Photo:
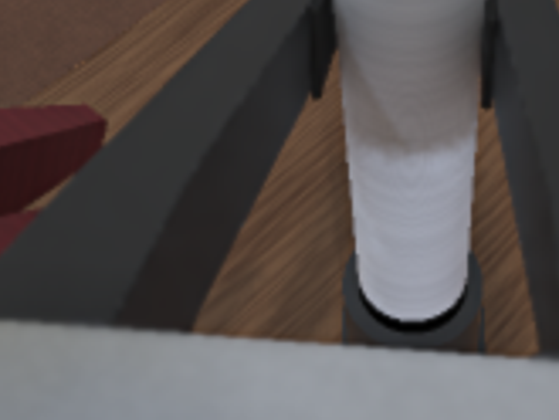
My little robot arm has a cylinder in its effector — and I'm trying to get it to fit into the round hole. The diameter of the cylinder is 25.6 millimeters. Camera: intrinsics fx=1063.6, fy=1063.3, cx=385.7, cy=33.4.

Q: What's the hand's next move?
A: It's lined up and straight, so push it straight in.
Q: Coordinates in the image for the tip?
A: (412, 269)
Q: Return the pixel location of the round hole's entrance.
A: (412, 283)
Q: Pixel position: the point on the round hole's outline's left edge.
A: (358, 282)
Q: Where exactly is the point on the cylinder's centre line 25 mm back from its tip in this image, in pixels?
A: (411, 213)
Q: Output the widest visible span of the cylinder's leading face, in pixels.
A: 108
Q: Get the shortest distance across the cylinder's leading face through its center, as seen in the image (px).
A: 97
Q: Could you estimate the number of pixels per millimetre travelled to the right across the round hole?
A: 4.2
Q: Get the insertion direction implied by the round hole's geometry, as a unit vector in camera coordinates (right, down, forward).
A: [0.02, 0.66, 0.75]
